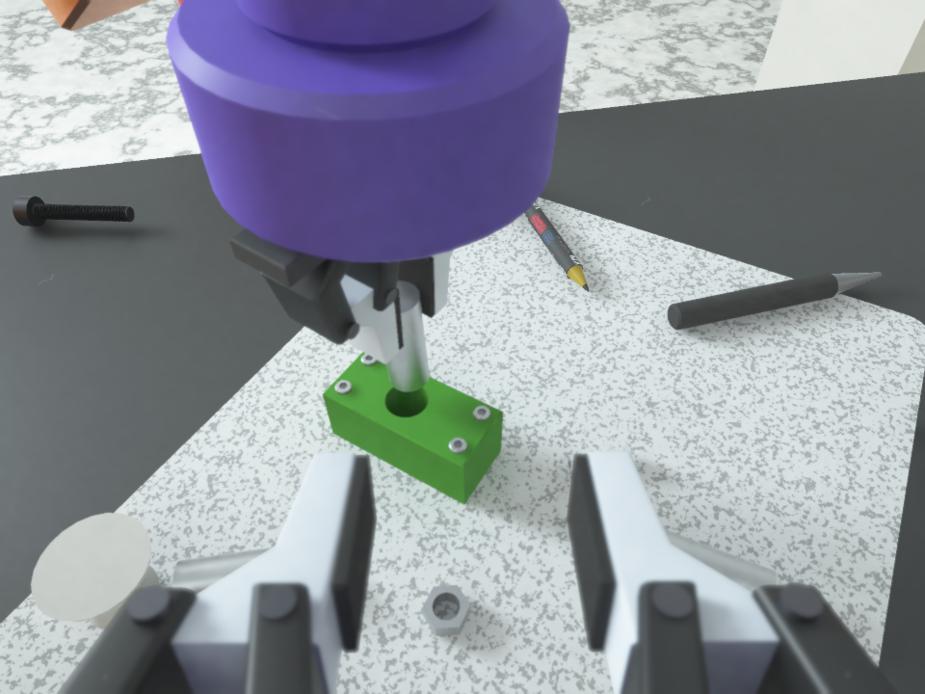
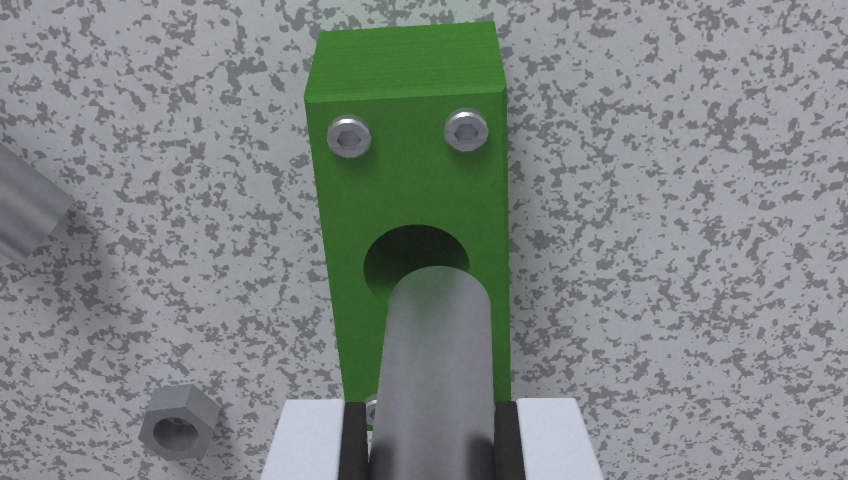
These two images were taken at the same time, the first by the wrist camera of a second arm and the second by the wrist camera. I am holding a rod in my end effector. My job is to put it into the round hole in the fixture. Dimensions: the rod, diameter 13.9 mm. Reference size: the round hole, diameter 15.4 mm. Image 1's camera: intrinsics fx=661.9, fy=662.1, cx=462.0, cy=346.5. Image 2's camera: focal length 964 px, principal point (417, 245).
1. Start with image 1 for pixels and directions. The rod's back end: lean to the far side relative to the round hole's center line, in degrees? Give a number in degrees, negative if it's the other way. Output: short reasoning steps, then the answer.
If it were straight, the rod would be seen about 40° from end-on
It's seen about 38° from end-on
Its back end leans 40 - 38 = 2° to the near side, so its tip points to the far side
Answer: -2

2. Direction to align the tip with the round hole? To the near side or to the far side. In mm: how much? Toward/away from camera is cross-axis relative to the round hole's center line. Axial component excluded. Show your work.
Image 1: tip at (409, 375), round hole at (406, 399)
Image 2: tip at (439, 308), round hole at (416, 270)
Let g be the gap along the axis, d the offset away from image 1's camera, and s the offset to the right in image 1
s ≈ 1.9 mm
In image 1 it looks 8.1 mm out along the axis: 0.61 g + 0.79 d - 0.01 s = 8.1
In image 2 it looks 5.2 mm out along the axis: 0.56 g - 0.57 d + 0.6 s = 5.2
Solving: g = 9.9 mm, d = 2.6 mm
Answer: Near side, 2.6 mm

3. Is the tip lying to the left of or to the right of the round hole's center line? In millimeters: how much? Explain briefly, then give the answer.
Tip at (409, 375), round hole at (406, 399)
Gap along the axis ≈ 9.9 mm
Pushed straight in, it lands at (411, 393)
Its miss has a component of 5.3 px right
Scale that way ≈ 2.85 px/mm
Offset = 5.3 / 2.85 = 1.9 mm
Answer: Right, 1.9 mm

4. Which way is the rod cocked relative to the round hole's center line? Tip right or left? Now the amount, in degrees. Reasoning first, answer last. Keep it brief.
Tip at (409, 375)
20 mm back along its center line: (403, 337)
If it were straight, that would be at (404, 335)
The difference has a component of 1.9 px left
At about 3.14 px/mm, that's 1.9 / 3.14 = 0.6 mm
Its back end leans asin(0.6 / 20) = 2° that way, so its tip points right
Answer: Right, 2°
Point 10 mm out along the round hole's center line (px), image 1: (404, 381)
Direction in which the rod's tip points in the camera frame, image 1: [0.04, 0.64, 0.77]
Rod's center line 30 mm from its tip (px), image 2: (431, 471)
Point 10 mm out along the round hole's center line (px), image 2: (416, 311)
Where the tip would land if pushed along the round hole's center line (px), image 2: (438, 267)
